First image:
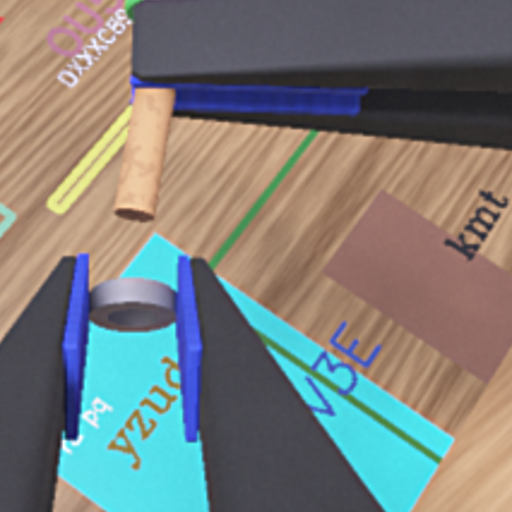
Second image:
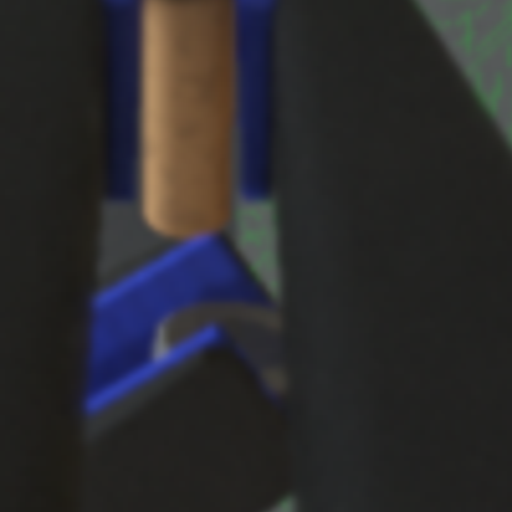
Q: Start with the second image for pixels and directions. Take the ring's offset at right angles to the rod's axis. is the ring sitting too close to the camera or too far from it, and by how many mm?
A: too close to the camera, 1.5 mm
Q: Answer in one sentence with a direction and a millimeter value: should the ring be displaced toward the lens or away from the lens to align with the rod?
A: It should be displaced 1.5 mm away from the lens.
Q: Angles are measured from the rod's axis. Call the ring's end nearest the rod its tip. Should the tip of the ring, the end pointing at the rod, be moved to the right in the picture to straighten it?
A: No
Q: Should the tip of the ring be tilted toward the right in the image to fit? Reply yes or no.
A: no
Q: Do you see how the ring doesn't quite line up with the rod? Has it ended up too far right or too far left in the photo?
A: It's ended up too far right.
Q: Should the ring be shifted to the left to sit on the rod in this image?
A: Yes
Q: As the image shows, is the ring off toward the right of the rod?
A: Yes
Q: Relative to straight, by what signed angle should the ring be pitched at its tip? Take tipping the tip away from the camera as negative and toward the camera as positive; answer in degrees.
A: +9.0°
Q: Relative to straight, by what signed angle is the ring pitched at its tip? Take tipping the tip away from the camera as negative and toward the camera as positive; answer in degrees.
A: -9.0°
